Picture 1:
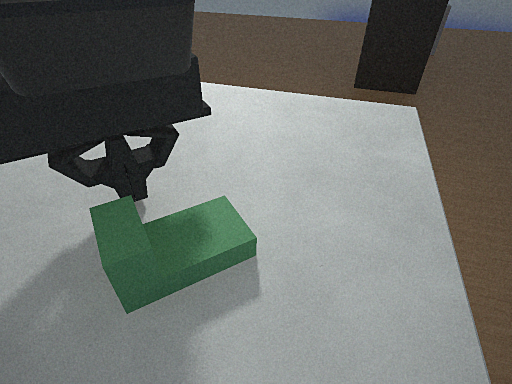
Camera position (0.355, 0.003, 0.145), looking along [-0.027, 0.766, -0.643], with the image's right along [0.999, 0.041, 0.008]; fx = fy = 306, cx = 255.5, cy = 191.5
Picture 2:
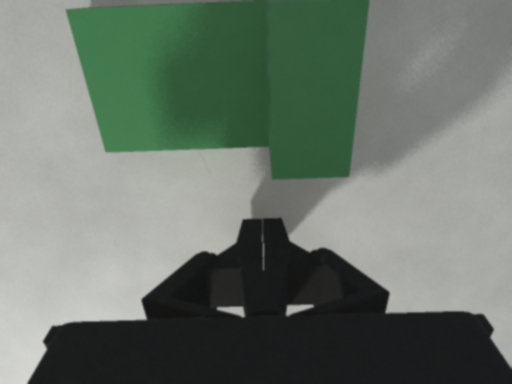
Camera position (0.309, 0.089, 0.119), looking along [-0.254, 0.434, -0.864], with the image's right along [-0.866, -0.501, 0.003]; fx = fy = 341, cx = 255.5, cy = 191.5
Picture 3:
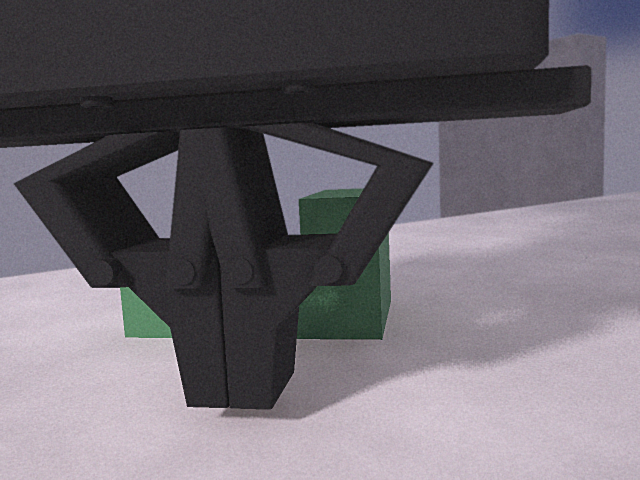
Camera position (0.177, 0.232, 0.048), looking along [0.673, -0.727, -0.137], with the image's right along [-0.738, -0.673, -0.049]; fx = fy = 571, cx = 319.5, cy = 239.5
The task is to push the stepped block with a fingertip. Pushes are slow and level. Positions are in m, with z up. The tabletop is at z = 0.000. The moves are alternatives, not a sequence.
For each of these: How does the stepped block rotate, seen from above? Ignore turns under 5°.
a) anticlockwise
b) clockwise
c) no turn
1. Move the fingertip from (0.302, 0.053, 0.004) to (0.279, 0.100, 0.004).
b
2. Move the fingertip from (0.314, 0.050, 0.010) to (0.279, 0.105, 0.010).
b
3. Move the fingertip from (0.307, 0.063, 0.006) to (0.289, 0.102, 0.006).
b
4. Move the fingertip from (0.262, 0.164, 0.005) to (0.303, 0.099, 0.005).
a
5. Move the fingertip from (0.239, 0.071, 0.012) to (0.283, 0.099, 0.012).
c
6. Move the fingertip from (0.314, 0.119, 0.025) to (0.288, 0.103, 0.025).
c
